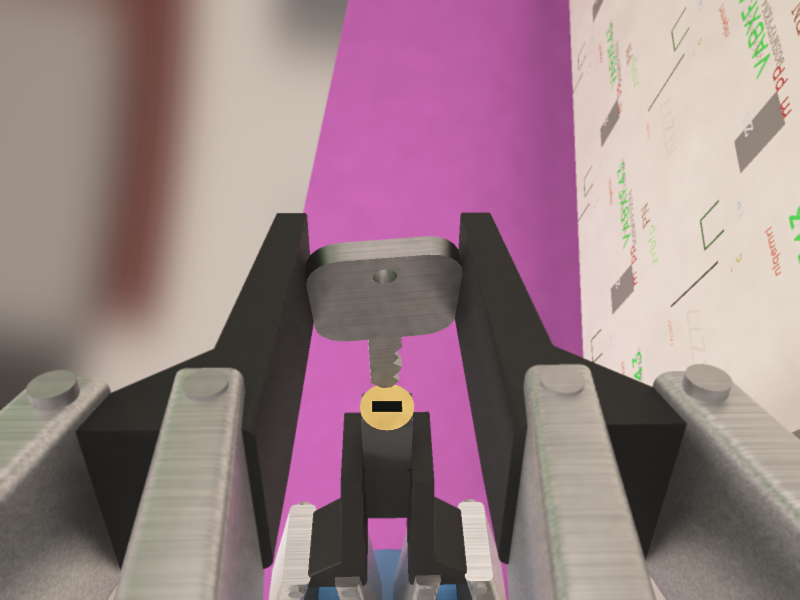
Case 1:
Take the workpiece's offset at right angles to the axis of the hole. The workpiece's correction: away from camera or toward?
Away from the camera.
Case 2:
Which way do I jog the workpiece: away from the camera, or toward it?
away
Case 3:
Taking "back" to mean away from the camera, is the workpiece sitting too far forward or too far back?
too far forward
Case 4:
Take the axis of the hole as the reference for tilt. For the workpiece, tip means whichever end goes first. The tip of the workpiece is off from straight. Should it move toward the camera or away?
toward
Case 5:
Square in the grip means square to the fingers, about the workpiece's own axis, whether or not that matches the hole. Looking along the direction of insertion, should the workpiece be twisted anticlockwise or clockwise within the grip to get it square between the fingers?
clockwise
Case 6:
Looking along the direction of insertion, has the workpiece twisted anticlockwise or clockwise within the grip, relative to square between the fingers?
anticlockwise
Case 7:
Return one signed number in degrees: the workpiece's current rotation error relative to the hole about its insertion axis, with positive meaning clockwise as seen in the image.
-5
